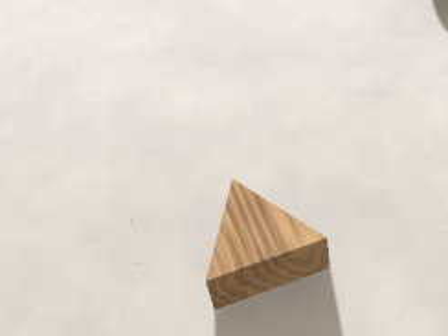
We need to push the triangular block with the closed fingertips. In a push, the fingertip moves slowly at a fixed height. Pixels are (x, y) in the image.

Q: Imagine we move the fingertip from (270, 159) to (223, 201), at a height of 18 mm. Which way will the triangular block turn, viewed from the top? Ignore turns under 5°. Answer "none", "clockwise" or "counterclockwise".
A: counterclockwise
